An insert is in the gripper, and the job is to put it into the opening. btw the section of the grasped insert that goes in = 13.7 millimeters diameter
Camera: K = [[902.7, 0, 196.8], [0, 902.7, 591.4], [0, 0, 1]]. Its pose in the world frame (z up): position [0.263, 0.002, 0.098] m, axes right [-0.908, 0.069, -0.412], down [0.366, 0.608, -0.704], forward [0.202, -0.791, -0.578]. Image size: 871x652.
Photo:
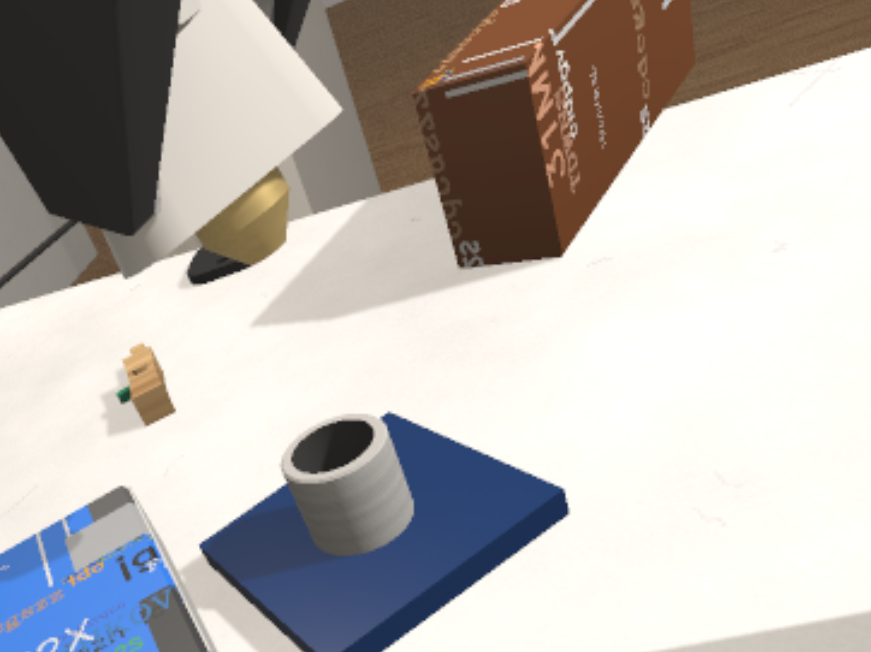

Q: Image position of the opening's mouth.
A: (332, 445)
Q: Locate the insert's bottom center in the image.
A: (268, 252)
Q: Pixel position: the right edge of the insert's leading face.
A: (286, 240)
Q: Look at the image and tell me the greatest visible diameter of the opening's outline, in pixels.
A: 88 px
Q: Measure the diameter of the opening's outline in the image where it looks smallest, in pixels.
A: 45 px
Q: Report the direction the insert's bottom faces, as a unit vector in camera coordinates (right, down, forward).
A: [0.57, 0.72, 0.38]
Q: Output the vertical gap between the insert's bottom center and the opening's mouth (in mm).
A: 34 mm
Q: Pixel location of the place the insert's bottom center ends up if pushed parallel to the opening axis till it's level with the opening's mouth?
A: (346, 448)
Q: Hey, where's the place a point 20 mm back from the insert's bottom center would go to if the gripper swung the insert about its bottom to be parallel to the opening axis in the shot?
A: (209, 105)
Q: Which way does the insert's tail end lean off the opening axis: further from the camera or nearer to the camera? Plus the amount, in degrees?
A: further, 10°
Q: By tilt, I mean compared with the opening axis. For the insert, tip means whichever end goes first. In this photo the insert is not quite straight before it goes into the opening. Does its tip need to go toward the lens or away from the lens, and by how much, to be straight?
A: Away from the lens, 10°
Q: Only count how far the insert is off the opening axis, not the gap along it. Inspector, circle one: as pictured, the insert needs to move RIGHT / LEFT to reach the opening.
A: Left
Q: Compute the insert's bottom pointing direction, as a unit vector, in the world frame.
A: [-0.18, 0.18, -0.97]
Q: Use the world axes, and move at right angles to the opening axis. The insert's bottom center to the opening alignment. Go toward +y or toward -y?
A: -y
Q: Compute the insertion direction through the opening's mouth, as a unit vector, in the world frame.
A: [0.00, 0.00, -1.00]
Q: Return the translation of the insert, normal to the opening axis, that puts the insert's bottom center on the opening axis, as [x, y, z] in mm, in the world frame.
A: [1.9, -2.5, 0.0]
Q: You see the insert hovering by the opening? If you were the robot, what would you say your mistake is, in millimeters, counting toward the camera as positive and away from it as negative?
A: +2 mm
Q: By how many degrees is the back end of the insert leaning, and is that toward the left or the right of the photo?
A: 10°, toward the left.
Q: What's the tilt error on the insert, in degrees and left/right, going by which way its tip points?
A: 10° right
